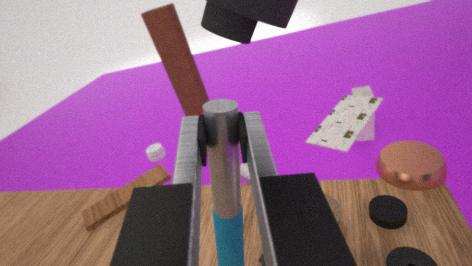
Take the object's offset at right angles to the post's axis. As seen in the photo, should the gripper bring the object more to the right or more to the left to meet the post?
It should bring it more to the left.
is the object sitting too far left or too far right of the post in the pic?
too far right
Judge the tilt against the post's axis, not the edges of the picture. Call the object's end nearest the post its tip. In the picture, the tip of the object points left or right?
left
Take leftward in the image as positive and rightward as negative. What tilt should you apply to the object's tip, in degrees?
-21°
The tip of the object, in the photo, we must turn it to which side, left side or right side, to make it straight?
right
